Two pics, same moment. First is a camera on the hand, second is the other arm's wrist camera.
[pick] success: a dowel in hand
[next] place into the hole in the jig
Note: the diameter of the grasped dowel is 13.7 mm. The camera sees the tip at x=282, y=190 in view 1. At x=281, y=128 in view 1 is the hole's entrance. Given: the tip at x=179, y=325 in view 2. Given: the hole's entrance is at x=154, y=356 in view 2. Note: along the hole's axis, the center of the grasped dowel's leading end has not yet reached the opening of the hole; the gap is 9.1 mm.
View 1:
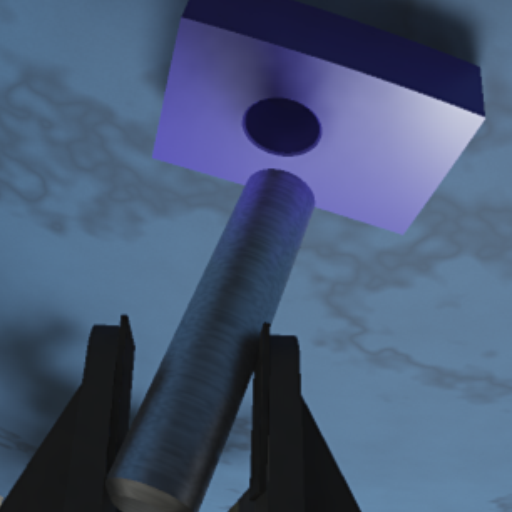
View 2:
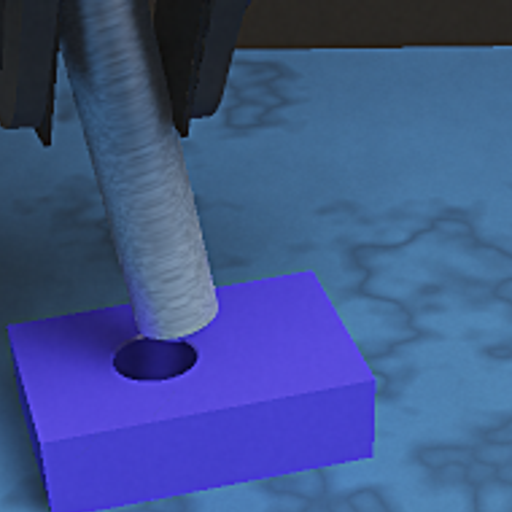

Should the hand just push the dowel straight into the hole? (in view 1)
Not yet. Swing the dowel's tail end 8 degrees right and 4 degrees away from the camera, pivoting on its tip. Shift the dowel 2.5 mm left and 7.4 mm toward the camera. Then guide it straight in.
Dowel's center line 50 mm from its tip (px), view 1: x=187, y=414
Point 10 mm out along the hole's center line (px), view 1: x=273, y=165
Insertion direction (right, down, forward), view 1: [0.21, -0.81, 0.55]
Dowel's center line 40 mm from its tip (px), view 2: x=117, y=81
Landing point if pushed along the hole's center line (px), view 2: x=183, y=373
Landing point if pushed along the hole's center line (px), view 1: x=289, y=156
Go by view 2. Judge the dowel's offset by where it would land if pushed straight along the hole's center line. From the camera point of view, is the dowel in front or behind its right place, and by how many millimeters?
In front, 6.3 mm
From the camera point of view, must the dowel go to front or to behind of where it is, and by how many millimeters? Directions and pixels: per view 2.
To behind, 6.3 mm
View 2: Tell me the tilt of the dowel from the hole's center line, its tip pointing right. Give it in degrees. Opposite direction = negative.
+9
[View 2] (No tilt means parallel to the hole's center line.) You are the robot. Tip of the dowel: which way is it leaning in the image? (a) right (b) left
a
